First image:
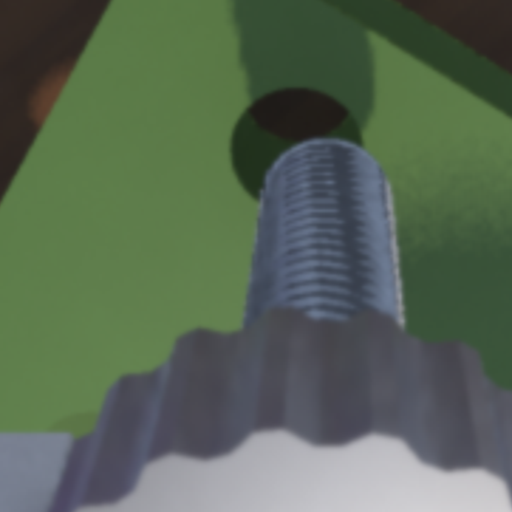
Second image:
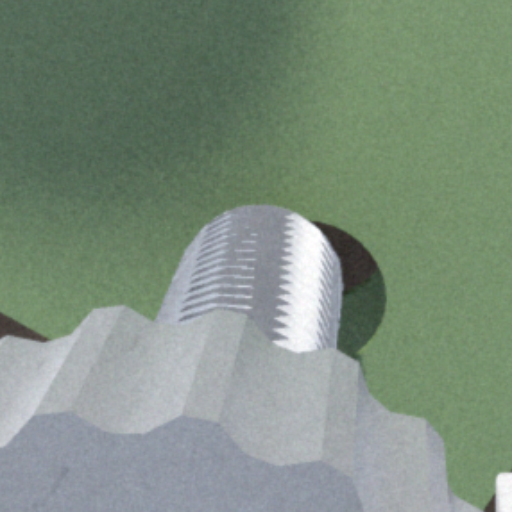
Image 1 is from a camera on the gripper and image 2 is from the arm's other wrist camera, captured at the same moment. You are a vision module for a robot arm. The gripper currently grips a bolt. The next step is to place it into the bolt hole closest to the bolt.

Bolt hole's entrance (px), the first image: [296, 152]
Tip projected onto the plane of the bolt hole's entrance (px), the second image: [267, 263]
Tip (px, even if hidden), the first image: [326, 196]
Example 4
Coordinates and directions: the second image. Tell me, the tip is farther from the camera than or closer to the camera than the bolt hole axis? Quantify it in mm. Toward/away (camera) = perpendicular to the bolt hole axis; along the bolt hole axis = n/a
3 mm closer
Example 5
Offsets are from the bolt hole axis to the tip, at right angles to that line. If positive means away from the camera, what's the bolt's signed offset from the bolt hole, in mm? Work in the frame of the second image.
-3 mm
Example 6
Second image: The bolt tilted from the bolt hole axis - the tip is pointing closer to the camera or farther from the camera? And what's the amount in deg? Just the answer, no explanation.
0°
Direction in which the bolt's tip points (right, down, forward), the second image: [-0.02, -0.32, 0.95]
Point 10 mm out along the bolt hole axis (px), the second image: [298, 324]
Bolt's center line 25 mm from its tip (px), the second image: [243, 348]
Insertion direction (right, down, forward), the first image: [-0.01, -0.45, 0.89]
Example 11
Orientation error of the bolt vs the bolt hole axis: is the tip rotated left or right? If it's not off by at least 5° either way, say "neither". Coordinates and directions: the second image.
neither
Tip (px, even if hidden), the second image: [262, 278]
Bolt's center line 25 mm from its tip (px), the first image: [324, 267]
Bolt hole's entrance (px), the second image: [304, 298]
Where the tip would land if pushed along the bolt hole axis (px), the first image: [326, 180]
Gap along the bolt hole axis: 7 mm
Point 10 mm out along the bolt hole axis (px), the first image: [296, 175]
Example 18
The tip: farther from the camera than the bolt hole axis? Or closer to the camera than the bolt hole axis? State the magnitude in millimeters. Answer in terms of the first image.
5 mm farther
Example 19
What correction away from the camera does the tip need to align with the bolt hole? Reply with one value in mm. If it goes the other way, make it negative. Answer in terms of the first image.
-5
